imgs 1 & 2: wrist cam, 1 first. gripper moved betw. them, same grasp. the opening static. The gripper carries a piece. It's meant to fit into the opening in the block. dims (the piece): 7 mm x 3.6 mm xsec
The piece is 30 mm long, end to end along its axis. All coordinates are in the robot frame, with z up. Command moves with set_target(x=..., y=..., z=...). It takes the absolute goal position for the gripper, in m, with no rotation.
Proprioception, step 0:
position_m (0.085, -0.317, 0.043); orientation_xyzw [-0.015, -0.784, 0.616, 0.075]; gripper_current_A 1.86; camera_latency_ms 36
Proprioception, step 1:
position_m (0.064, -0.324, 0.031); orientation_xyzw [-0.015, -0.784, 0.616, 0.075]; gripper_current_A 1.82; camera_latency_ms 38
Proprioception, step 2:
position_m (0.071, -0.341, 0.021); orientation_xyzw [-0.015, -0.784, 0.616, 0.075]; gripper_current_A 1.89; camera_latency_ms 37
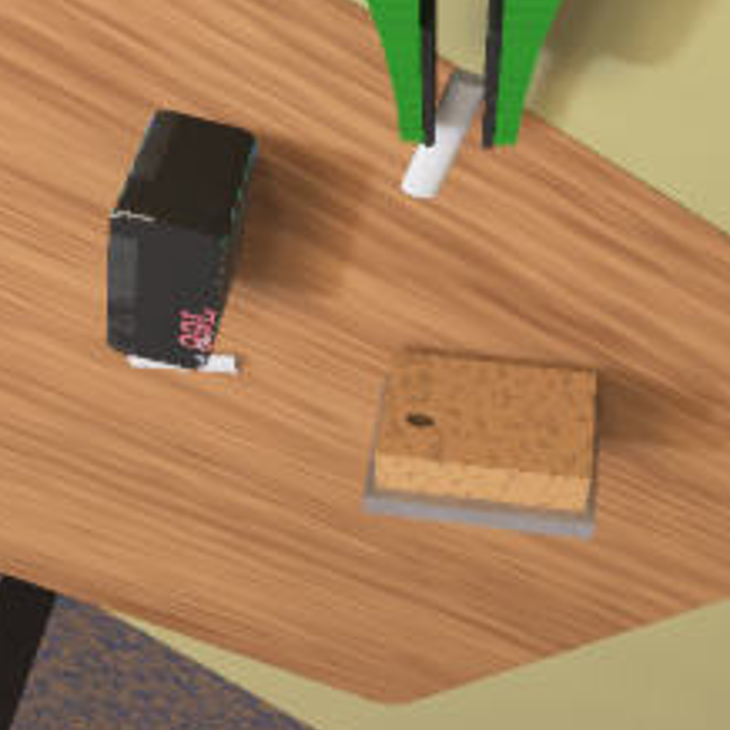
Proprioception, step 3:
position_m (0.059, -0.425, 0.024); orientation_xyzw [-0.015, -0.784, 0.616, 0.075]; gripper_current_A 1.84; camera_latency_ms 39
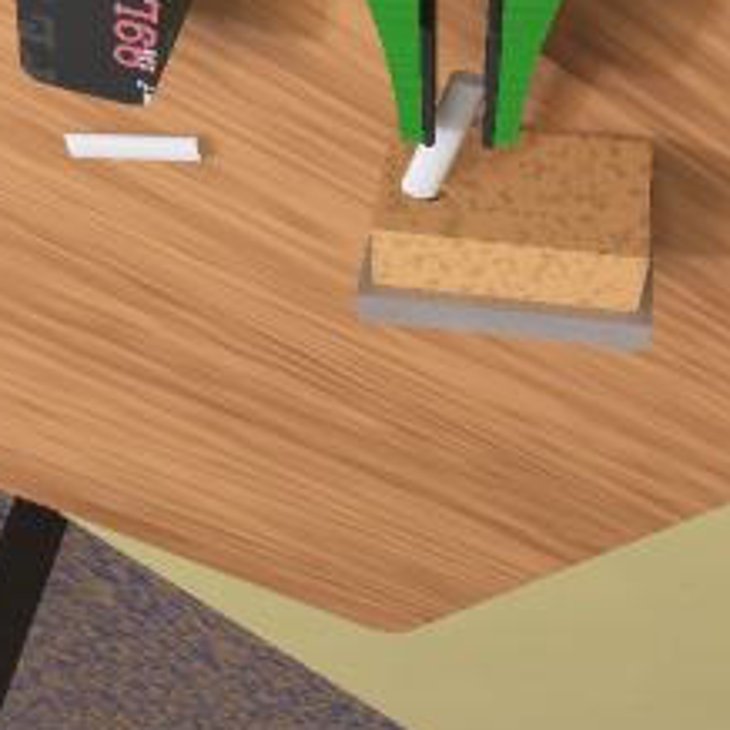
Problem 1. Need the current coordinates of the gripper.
(0.059, -0.425, 0.024)

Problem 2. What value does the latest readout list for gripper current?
1.84 A

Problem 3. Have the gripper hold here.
set_target(x=0.059, y=-0.425, z=0.024)

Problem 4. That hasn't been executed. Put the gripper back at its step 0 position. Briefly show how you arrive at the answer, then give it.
Now at (0.059, -0.425, 0.024)
Move by (0.026, 0.108, 0.019)
x: 0.059 + 0.026 = 0.085
y: -0.425 + 0.108 = -0.317
z: 0.024 + 0.019 = 0.043
Final answer: set_target(x=0.085, y=-0.317, z=0.043)
